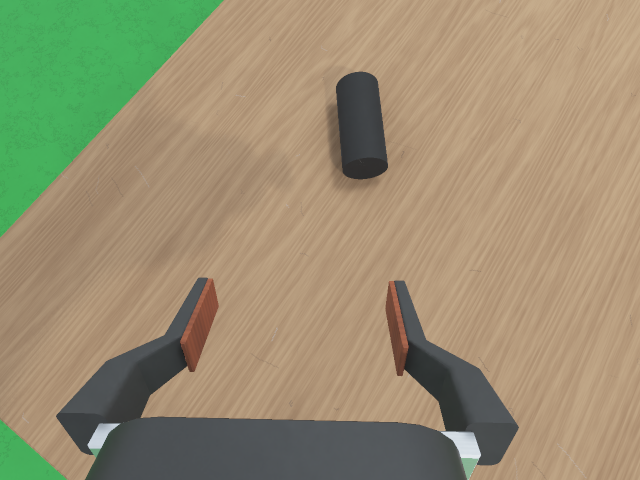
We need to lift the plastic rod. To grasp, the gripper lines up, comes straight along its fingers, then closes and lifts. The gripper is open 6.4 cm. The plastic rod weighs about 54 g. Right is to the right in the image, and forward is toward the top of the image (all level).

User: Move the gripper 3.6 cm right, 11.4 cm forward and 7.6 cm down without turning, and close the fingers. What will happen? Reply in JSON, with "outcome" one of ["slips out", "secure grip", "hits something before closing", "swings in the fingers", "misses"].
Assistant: {"outcome": "misses"}

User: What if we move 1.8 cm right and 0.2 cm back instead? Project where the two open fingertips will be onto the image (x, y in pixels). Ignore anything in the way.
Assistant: [263, 297] and [435, 300]

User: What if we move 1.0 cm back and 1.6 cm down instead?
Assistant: [225, 322] and [381, 324]

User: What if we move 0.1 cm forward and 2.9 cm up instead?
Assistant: [187, 273] and [402, 276]

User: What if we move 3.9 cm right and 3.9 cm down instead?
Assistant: [320, 303] and [455, 305]
